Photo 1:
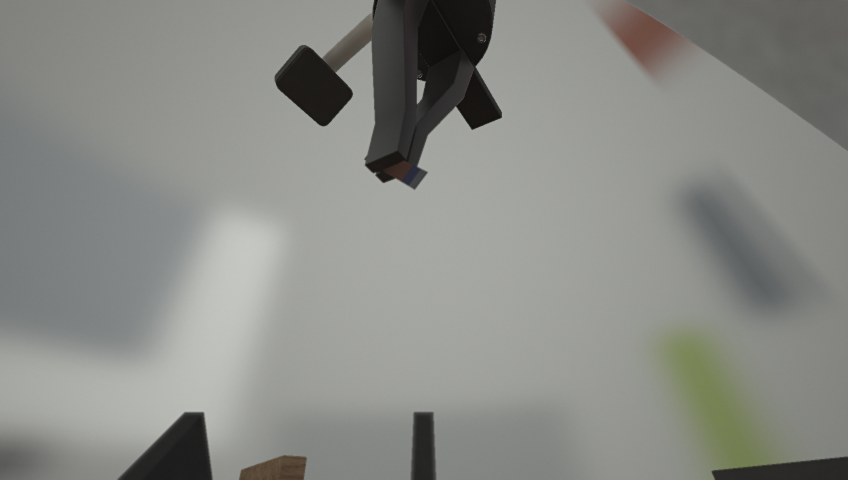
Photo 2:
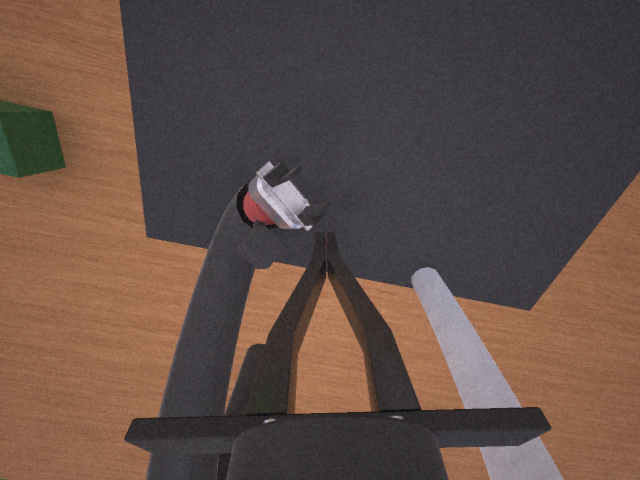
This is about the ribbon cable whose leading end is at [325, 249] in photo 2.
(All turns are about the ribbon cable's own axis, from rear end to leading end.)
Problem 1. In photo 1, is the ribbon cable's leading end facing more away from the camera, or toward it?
toward
